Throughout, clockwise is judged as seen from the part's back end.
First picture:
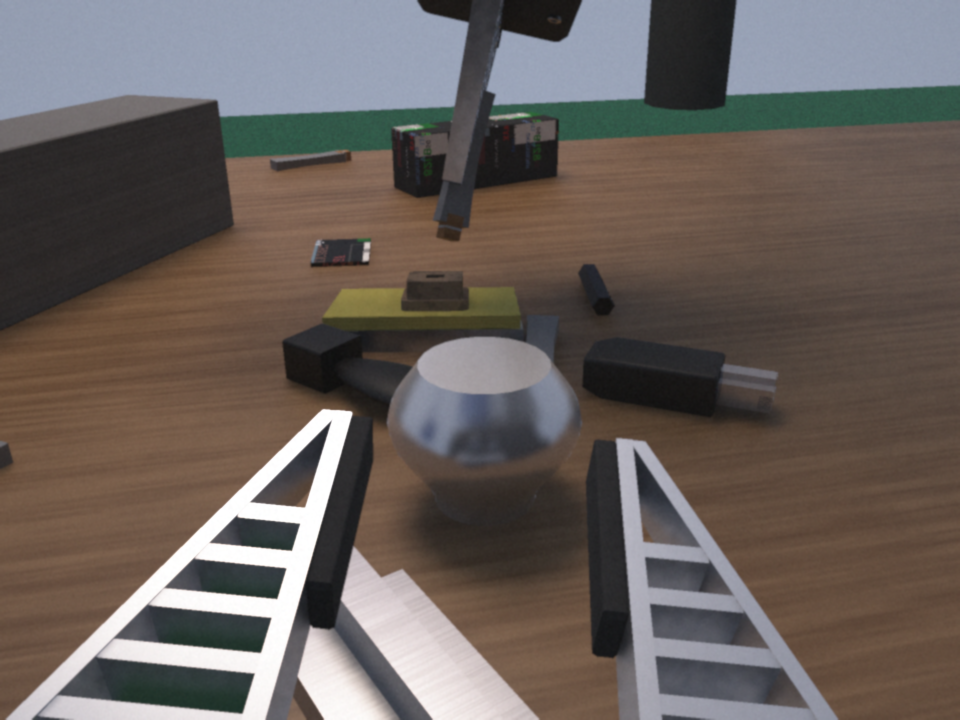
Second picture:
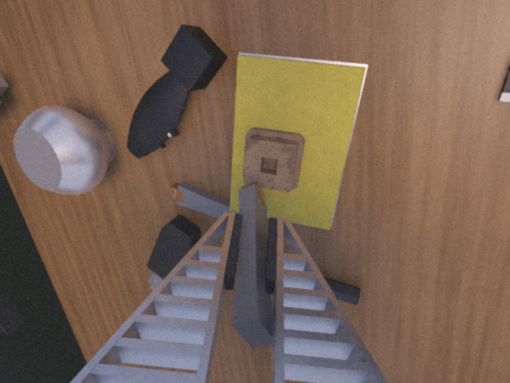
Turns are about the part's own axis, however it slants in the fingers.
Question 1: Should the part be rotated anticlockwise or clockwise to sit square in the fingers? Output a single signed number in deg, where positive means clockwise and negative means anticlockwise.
27
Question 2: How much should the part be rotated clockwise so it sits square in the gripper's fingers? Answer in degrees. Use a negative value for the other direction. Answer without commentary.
27
